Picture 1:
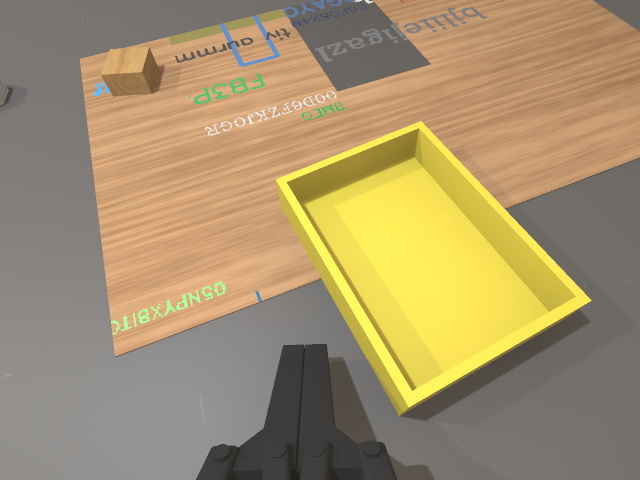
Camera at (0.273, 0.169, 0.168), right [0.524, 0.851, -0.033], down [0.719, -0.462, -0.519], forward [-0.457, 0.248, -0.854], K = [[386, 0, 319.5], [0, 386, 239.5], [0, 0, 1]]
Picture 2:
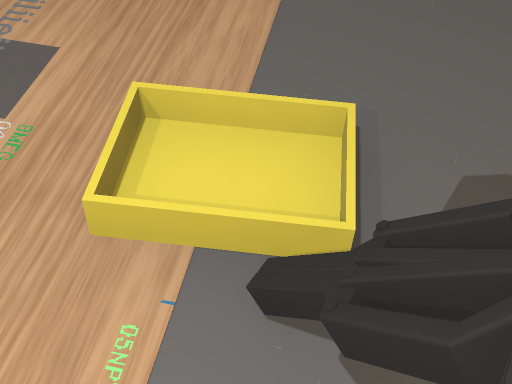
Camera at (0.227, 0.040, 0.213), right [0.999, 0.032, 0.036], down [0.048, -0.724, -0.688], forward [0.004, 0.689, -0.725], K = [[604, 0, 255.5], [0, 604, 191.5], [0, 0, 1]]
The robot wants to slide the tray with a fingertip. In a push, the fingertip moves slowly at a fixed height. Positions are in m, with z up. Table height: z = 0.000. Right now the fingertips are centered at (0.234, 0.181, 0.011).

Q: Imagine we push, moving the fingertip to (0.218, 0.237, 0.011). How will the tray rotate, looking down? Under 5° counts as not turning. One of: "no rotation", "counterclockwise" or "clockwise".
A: no rotation
